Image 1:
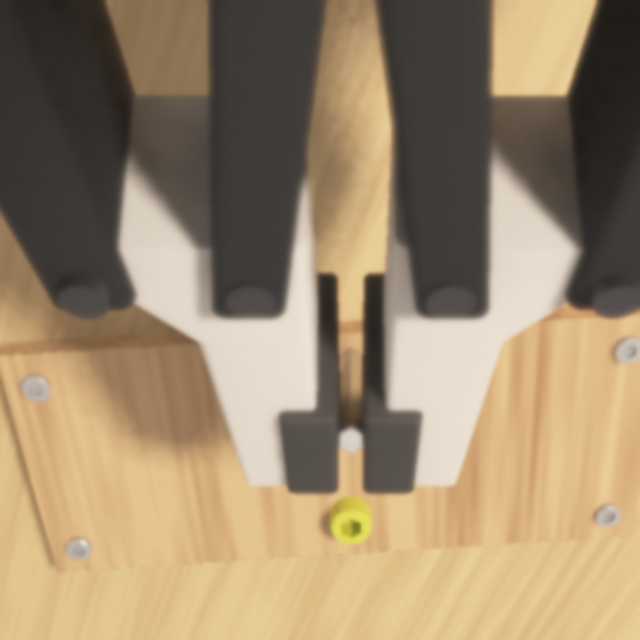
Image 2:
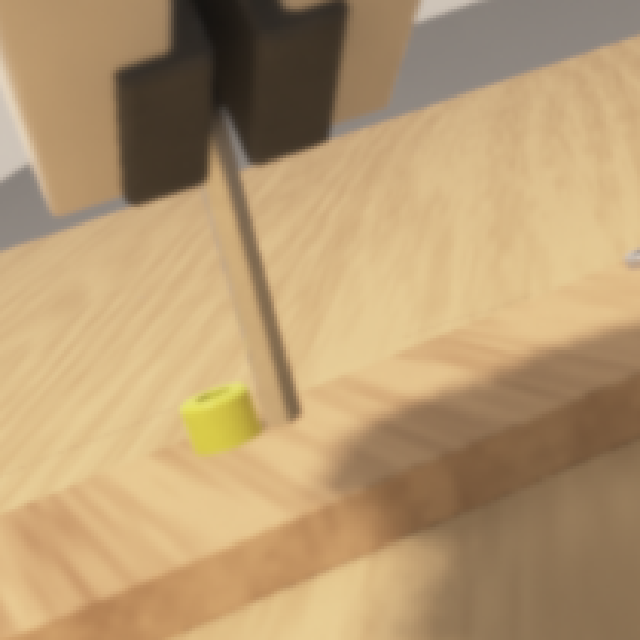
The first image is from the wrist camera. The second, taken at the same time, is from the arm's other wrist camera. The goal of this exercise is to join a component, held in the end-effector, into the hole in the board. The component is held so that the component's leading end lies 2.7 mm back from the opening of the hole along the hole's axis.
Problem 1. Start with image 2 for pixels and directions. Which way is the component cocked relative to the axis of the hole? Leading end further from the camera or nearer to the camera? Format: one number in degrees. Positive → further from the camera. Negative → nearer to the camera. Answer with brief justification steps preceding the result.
If it were straight, the component would be seen about 77° from end-on
It's seen about 65° from end-on
Its tail end leans 77 - 65 = 12° nearer to the camera, so its leading end points further from the camera
So: 12
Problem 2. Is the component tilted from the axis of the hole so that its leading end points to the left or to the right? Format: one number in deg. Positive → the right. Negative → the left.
-4
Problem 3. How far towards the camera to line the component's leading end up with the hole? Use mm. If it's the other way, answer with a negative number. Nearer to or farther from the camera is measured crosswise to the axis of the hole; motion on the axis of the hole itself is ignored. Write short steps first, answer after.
Image 2: leading end at (283, 418), hole at (212, 395)
Image 1: leading end at (350, 357), hole at (351, 528)
Let g be the gap along the axis, d the offset away from image 2's camera, and s the offset to the right in image 2
s ≈ 5.3 mm
In image 2 it looks -3.7 mm out along the axis: 0.98 g + 0.19 d = -3.7
In image 1 it looks -26.3 mm out along the axis: 0.56 g + 0.81 d - 0.17 s = -26.3
Solving: g = 2.7 mm, d = -33.2 mm
So: -33.2
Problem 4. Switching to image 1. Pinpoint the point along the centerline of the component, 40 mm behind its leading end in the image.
(350, 428)
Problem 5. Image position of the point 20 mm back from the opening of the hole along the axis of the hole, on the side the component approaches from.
(355, 597)
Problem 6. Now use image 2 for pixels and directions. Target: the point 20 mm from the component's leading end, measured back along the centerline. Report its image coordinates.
(222, 188)
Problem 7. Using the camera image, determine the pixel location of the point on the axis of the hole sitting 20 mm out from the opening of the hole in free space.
(144, 204)
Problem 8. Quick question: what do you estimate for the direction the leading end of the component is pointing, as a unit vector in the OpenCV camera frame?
[0.26, 0.88, 0.41]
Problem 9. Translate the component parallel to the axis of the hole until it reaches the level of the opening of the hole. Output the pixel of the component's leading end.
(294, 449)
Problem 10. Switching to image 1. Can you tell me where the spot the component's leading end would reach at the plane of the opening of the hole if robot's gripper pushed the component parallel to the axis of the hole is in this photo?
(350, 349)
